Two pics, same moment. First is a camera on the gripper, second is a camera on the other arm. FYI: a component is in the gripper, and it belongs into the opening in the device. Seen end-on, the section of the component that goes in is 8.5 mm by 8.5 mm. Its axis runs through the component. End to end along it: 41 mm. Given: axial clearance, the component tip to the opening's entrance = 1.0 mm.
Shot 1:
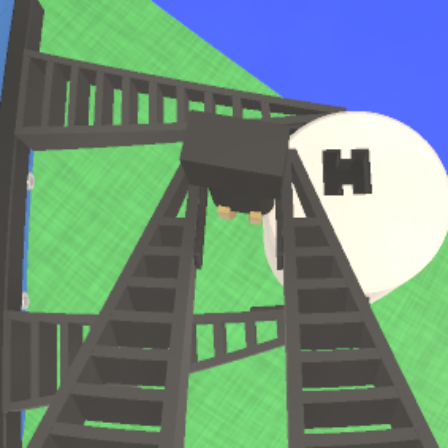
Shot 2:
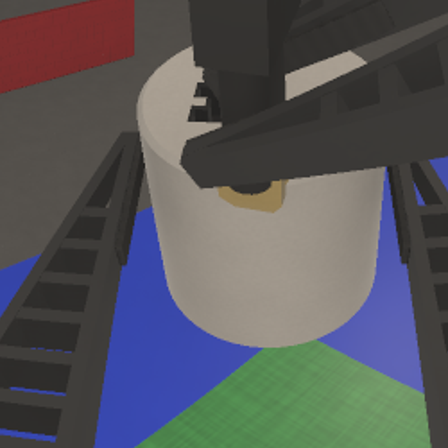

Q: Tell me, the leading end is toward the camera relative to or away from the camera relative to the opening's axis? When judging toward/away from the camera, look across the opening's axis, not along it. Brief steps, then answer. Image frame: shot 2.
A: Shot 2: leading end at [259, 196], opening at [224, 102]
Shot 1: leading end at [244, 205], opening at [346, 171]
Let g be the gap along the axis, d the offset away from shot 2's camera, and s the offset to the right in shot 2
s ≈ 4.2 mm
In shot 2 it looks -13.4 mm out along the axis: 0.79 g + 0.61 d - 0.01 s = -13.4
In shot 1 it looks -17.7 mm across the axis (right is positive): 0.85 d + 0.52 s = -17.7
Solving: g = 1.2 mm, d = -23.4 mm
=> toward

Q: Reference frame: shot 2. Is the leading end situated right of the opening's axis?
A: yes

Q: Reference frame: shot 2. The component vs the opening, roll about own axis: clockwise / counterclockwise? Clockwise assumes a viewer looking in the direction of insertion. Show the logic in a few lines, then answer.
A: Across its leading end, its midline runs from [240, 193] to [278, 199]
Matched to the opening, that would run from [239, 195] to [278, 197]
So it's rolled about 10° clockwise
=> clockwise

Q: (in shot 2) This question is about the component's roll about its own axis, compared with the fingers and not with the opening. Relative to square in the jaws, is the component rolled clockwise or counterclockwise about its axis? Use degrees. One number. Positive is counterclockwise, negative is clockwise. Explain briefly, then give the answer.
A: Across its leading end, its midline runs from [240, 193] to [278, 199]
Square in the fingers, that would run from [239, 195] to [278, 197]
So it's rolled about 10° clockwise
=> -10
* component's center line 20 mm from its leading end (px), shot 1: [240, 180]
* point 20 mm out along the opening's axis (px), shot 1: [358, 141]
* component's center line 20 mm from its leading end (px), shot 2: [253, 80]
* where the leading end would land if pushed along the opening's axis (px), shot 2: [259, 201]
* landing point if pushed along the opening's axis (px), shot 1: [244, 207]
